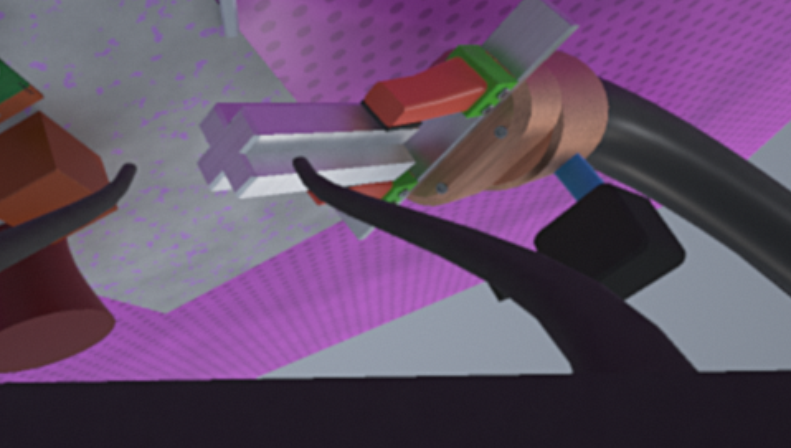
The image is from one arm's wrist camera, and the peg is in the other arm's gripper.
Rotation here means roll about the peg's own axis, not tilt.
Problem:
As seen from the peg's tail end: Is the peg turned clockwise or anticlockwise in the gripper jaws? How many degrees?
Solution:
6° anticlockwise
